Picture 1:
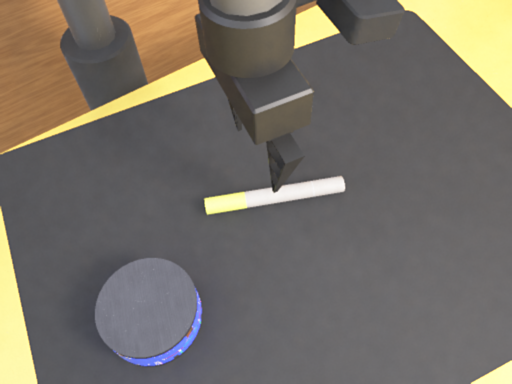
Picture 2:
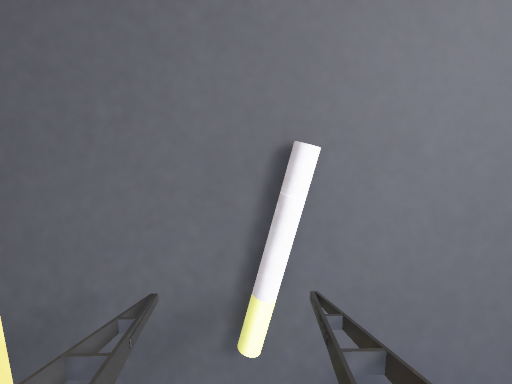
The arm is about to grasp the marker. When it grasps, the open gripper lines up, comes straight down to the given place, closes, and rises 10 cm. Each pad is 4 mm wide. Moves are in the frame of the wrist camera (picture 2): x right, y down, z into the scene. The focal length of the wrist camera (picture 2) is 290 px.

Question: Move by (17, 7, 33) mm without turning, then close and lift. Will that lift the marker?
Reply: No
